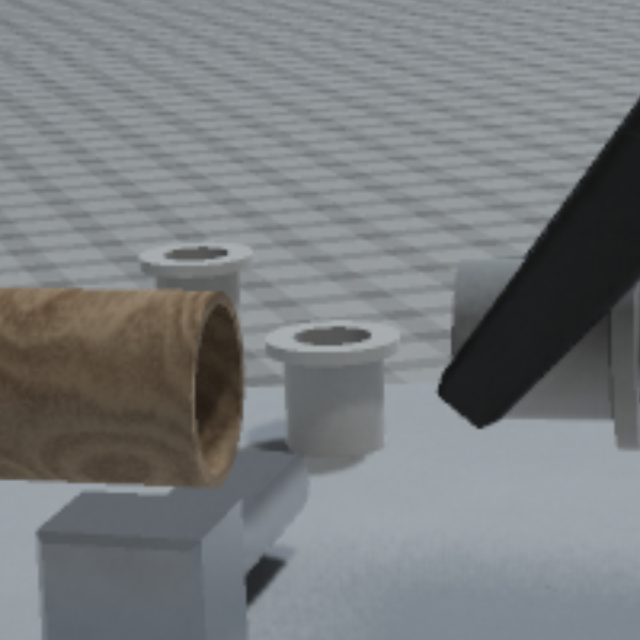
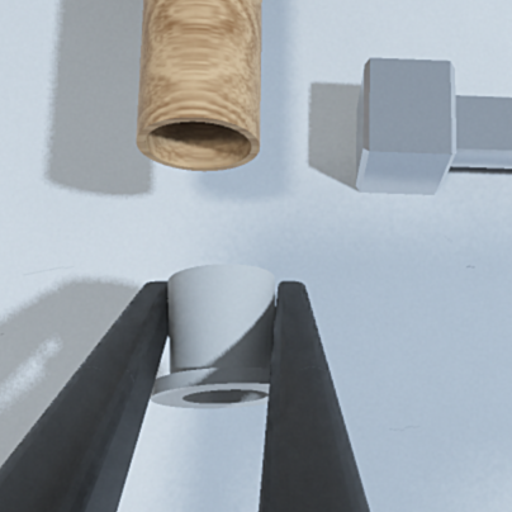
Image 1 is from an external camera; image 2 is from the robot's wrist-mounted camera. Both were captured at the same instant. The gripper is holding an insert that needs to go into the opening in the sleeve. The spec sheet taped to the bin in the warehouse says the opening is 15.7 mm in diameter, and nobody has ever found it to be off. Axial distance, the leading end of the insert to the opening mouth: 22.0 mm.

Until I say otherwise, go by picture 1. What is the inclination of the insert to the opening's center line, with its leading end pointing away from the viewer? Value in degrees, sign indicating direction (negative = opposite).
-3.2

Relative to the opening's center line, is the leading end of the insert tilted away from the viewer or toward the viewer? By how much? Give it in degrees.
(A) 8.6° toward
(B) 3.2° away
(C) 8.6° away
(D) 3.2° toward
D

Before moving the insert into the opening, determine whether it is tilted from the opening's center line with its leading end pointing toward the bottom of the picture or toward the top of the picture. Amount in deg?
Down, 0.4°
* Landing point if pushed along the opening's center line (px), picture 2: (225, 133)

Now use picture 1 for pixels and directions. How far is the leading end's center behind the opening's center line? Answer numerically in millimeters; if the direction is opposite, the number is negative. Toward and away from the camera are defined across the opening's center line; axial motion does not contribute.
+3.0
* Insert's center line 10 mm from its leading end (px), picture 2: (223, 352)
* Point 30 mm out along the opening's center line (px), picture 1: (544, 398)
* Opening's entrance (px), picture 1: (218, 389)
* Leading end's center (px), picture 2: (221, 280)
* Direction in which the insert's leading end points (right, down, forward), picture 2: [-0.06, -0.96, 0.26]

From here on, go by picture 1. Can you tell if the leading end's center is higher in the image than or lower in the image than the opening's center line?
Higher

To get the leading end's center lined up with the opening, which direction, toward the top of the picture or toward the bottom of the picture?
Down
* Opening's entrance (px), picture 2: (198, 146)
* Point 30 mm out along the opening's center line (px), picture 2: (192, 344)
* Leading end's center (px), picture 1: (462, 338)
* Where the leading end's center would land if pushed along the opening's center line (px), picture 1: (228, 333)
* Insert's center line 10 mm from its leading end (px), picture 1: (573, 339)

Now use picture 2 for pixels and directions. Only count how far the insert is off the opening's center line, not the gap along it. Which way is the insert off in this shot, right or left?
It's off to the right.

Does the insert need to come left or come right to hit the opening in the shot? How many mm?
Left, 3.8 mm
